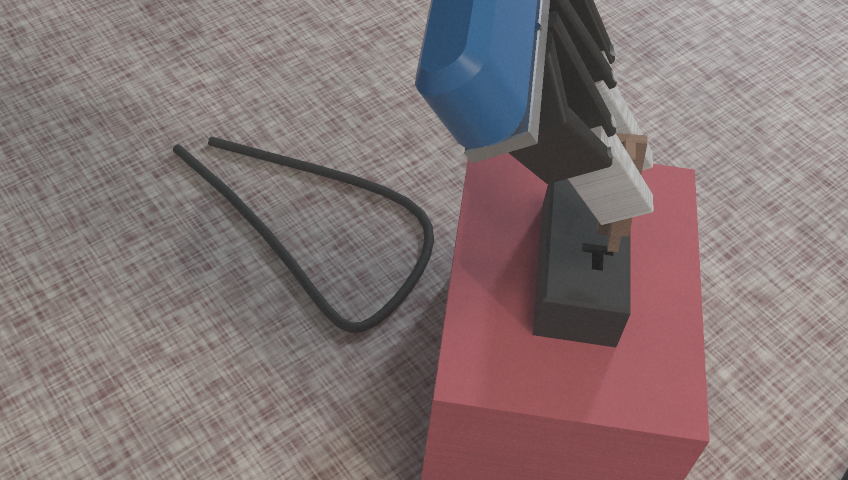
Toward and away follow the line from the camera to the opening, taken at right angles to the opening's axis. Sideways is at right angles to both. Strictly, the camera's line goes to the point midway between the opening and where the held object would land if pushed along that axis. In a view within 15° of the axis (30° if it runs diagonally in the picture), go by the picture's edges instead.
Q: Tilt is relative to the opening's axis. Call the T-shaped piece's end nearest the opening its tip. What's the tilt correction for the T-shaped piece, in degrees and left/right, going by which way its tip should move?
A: 6.0° left
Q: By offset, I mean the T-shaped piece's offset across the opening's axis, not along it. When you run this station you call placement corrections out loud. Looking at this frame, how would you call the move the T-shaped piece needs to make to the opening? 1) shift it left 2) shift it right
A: 1
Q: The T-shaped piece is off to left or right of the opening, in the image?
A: Right
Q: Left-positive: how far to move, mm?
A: 3.8 mm
